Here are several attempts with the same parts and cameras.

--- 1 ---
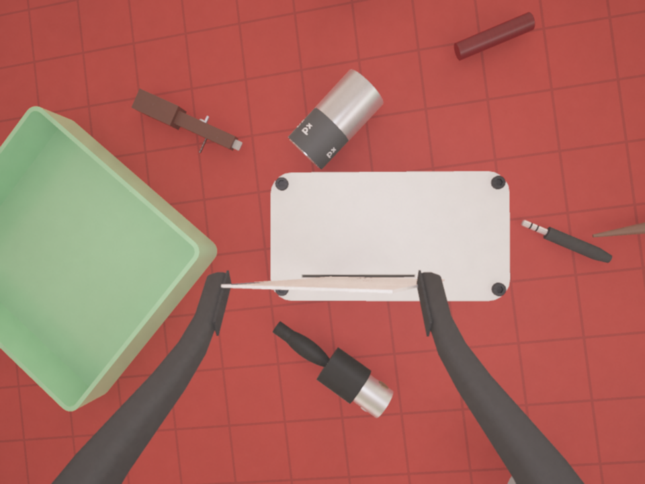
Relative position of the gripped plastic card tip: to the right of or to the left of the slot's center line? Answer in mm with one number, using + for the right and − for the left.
+11.5

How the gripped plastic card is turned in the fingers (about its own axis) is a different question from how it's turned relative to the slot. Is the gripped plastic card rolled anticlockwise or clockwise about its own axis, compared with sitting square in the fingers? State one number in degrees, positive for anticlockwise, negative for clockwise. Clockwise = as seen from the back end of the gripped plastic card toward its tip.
0

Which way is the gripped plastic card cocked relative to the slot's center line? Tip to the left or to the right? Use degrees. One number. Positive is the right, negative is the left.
+22
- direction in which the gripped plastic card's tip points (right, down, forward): [0.41, 0.04, 0.91]

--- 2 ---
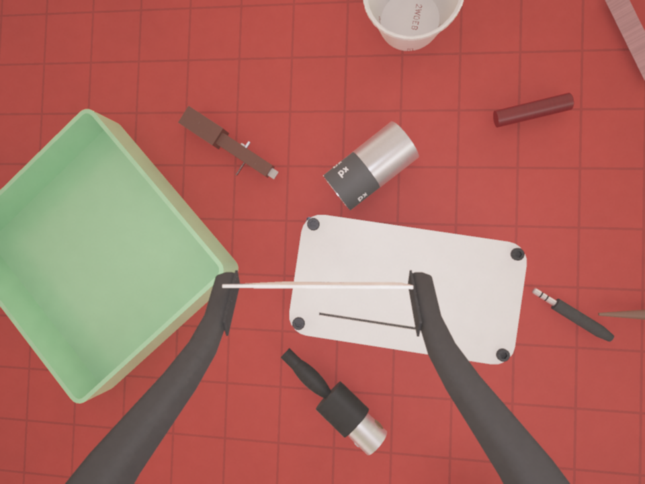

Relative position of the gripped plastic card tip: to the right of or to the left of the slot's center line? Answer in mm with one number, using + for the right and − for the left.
-15.3

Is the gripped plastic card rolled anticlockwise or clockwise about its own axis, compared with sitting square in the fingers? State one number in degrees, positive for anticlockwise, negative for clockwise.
0

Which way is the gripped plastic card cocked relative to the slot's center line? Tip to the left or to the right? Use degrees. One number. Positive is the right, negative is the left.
+6
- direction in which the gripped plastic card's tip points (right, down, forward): [0.13, 0.08, 0.99]

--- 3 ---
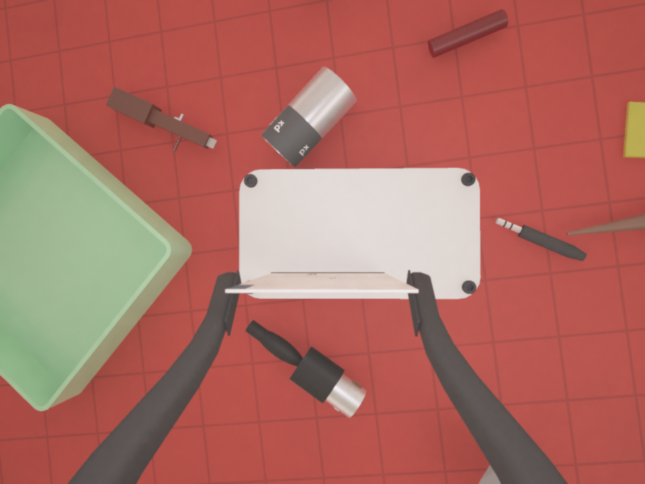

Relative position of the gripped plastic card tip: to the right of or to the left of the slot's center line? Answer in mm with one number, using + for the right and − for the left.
0.0

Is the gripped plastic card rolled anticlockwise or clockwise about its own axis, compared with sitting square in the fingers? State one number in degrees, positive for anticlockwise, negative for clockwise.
0

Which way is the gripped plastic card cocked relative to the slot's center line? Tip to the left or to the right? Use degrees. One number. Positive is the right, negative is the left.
0
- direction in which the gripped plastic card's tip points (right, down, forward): [0.03, 0.02, 1.00]

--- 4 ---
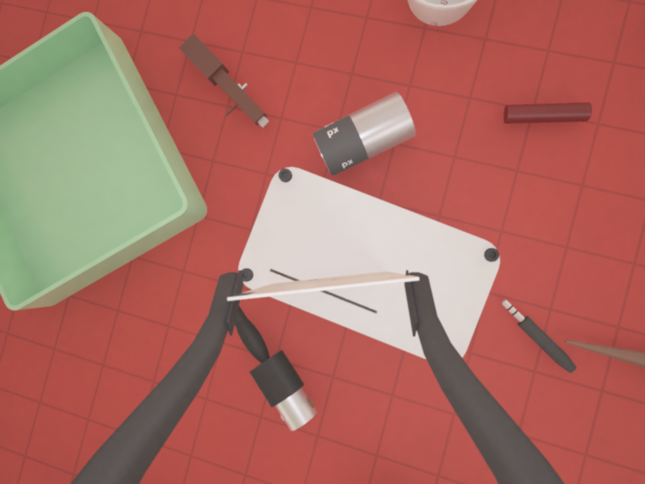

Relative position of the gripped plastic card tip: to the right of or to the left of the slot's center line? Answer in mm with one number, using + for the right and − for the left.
+2.9

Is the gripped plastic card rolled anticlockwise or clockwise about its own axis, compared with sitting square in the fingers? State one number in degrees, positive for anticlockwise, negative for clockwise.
+6

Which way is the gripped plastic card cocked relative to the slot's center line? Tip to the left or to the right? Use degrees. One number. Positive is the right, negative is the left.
-1
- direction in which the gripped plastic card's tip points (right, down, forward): [0.04, 0.05, 1.00]

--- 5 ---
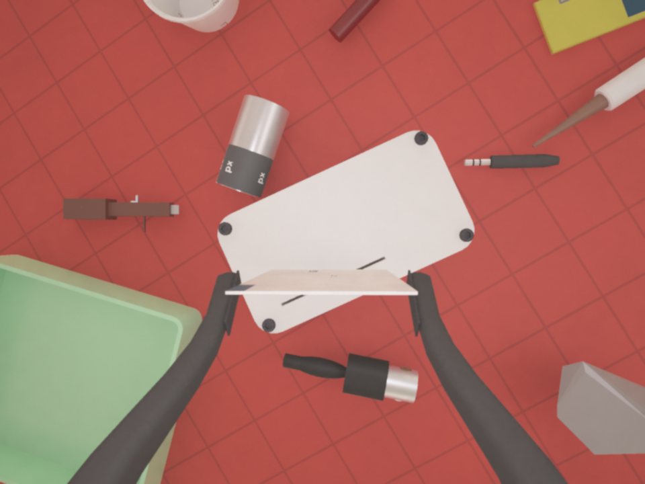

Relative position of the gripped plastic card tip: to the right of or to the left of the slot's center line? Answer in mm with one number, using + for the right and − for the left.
-2.0

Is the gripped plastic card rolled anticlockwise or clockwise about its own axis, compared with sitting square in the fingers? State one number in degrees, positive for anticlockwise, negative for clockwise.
0

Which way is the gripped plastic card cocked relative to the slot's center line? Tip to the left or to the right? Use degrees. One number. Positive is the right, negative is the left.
+1
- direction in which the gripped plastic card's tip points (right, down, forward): [0.04, -0.01, 1.00]

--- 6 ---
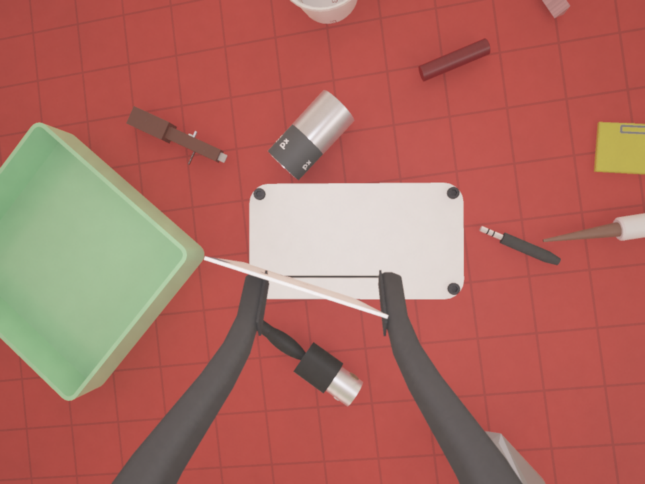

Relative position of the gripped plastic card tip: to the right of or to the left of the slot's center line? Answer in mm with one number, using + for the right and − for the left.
-13.4

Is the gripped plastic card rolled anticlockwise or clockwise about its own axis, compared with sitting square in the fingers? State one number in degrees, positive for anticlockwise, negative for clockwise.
-18

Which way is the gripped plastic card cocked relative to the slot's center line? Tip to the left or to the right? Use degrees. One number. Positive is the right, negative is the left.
-5
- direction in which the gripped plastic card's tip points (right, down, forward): [-0.05, 0.06, 1.00]

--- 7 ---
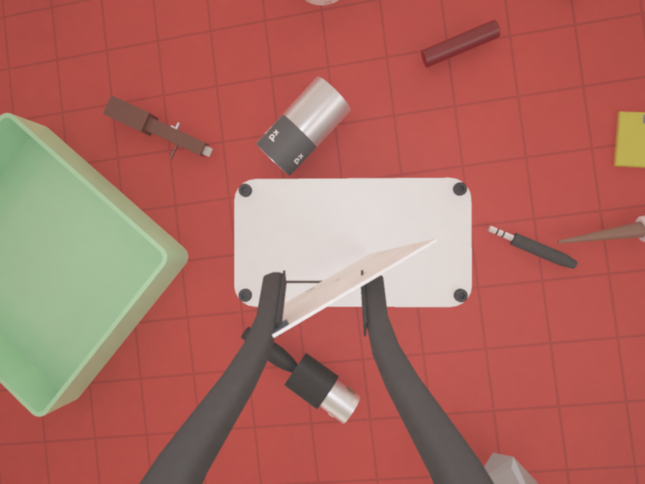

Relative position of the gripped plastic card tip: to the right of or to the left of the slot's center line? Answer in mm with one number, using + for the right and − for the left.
+0.2

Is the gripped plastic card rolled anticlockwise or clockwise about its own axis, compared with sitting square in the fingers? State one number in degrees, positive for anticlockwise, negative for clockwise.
+30

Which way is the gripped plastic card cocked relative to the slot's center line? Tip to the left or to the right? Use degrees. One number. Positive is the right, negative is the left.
-9
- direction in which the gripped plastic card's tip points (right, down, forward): [-0.12, 0.08, 0.99]

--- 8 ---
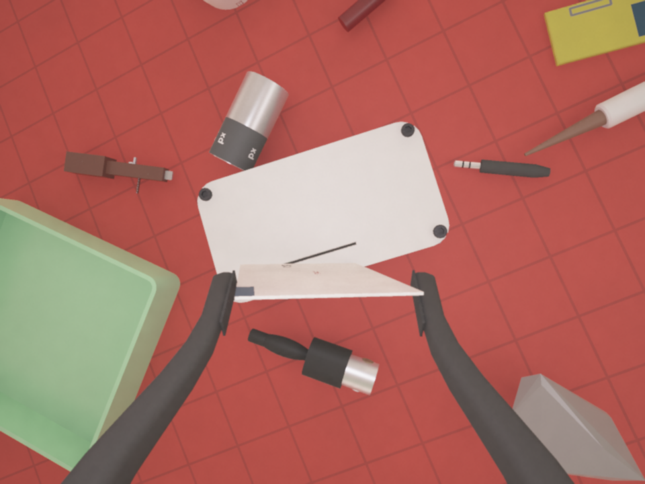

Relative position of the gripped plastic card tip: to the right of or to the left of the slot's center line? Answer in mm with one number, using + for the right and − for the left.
-0.7

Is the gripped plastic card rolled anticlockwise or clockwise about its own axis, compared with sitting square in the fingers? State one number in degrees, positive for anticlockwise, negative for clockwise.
0

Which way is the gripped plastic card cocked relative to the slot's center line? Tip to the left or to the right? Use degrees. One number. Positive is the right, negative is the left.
-14
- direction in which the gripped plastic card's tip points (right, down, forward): [-0.16, -0.05, 0.99]
